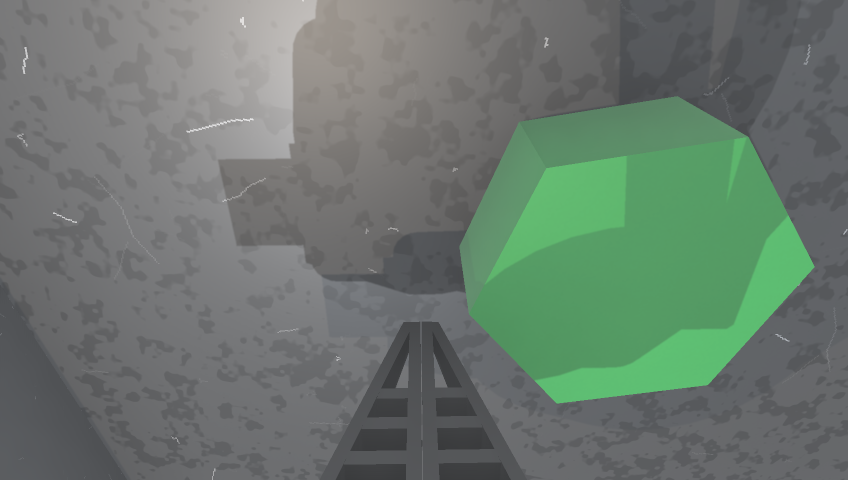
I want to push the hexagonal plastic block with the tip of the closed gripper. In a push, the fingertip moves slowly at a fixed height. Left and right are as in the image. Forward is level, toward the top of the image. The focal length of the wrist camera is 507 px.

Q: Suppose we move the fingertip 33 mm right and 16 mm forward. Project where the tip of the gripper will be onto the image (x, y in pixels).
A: (553, 278)

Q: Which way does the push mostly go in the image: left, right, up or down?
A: right

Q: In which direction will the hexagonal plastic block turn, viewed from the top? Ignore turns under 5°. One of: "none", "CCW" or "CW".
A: none
